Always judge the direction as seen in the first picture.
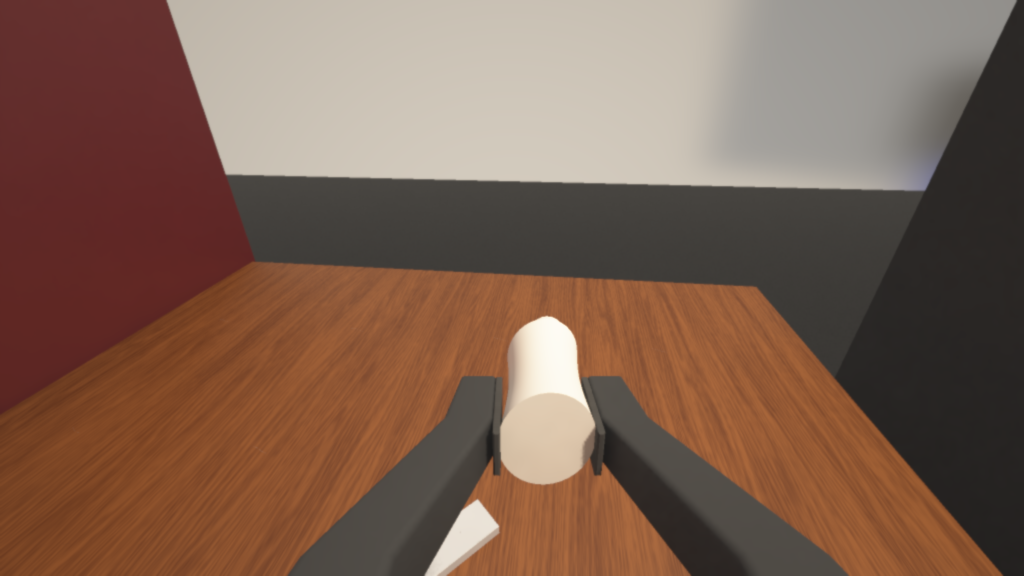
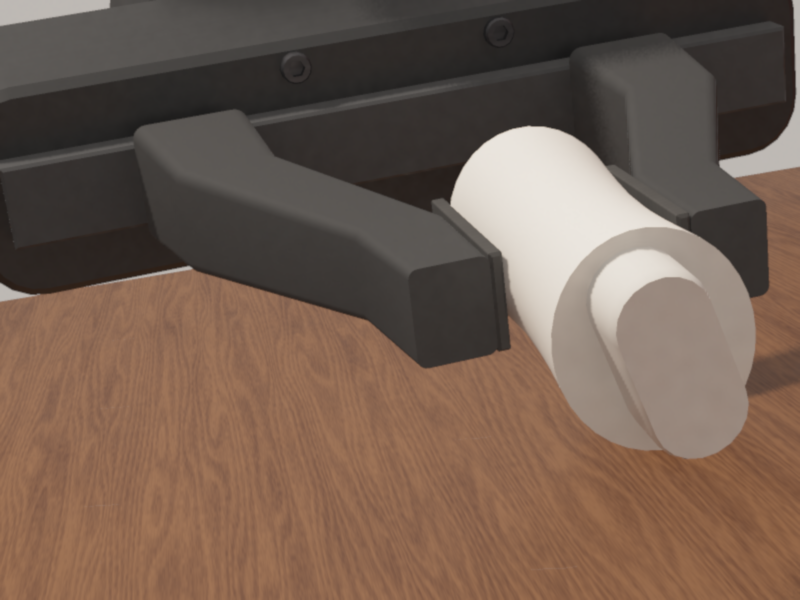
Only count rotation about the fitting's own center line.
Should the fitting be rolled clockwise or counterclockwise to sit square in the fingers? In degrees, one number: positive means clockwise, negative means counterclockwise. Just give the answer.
-18
